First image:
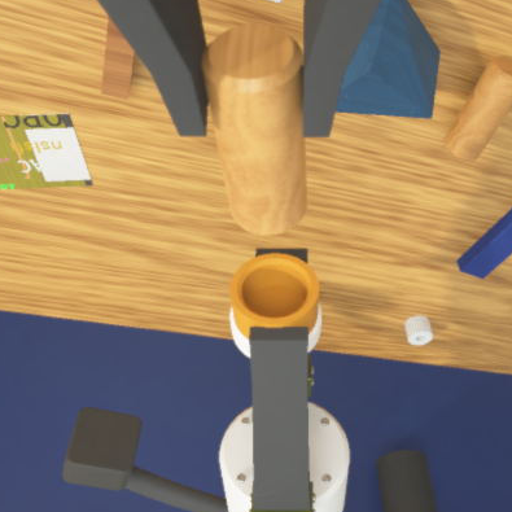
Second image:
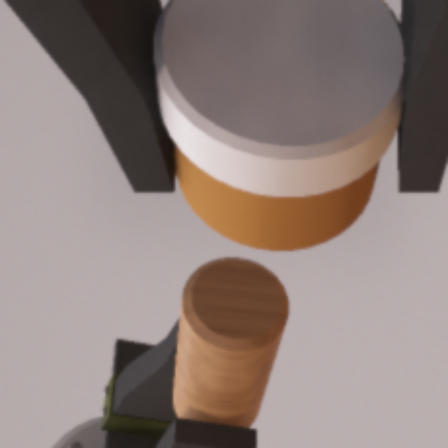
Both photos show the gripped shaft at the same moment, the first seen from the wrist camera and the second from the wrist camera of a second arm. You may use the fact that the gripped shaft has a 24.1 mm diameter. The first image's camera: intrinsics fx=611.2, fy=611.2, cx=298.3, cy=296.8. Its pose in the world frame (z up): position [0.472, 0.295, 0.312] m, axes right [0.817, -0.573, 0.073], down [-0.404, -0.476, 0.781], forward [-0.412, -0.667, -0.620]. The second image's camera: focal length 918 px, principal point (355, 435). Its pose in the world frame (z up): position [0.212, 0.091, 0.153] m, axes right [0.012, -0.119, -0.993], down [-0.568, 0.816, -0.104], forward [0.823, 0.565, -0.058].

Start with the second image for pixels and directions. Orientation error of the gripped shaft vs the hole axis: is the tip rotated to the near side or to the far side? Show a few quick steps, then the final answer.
Tip at (237, 298)
50 mm back along its center line: (219, 391)
If it were straight, that would be at (236, 386)
The difference has a component of 5.7 px to the near side
At about 3.4 px/mm, that's 5.7 / 3.4 = 1.7 mm
Its tail end leans asin(1.7 / 50) = 2° that way, so its tip points to the far side
=> Far side
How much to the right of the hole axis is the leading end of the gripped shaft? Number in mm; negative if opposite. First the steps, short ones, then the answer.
Tip at (237, 298), hole at (276, 164)
Gap along the axis ≈ 49.3 mm
Pushed straight in, it lands at (237, 161)
Its miss has a component of 39.4 px left
Scale that way ≈ 5.86 px/mm
Offset = 39.4 / 5.86 = 6.7 mm
=> -6.7
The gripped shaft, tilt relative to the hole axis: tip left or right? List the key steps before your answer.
Tip at (237, 298)
50 mm back along its center line: (219, 391)
If it were straight, that would be at (236, 386)
The difference has a component of 17.7 px left
At about 3.71 px/mm, that's 17.7 / 3.71 = 4.8 mm
Its tail end leans asin(4.8 / 50) = 6° that way, so its tip points right
=> Right
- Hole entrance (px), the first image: (274, 287)
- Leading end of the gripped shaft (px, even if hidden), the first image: (269, 208)
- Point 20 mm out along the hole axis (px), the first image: (273, 253)
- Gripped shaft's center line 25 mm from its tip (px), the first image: (262, 150)
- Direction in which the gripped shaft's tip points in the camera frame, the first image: [0.03, 0.52, 0.85]
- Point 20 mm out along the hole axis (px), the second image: (272, 228)
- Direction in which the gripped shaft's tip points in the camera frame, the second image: [0.21, -0.37, -0.91]
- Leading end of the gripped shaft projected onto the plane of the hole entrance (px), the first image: (273, 301)
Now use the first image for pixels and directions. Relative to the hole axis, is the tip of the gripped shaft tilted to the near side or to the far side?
Far side
